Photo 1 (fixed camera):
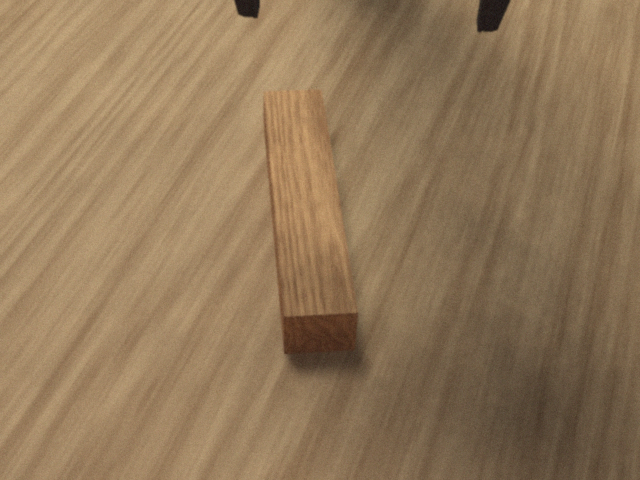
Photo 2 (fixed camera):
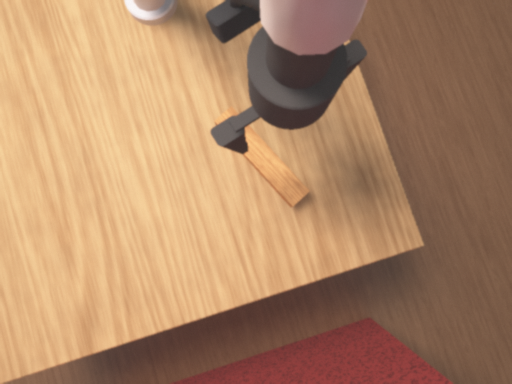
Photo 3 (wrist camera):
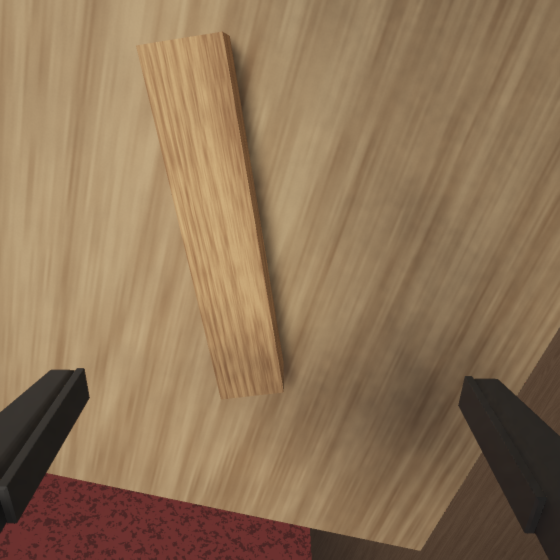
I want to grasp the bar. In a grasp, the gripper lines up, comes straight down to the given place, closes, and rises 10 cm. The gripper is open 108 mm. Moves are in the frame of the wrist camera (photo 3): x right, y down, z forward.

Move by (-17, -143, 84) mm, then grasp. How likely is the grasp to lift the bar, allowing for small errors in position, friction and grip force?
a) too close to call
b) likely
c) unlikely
a
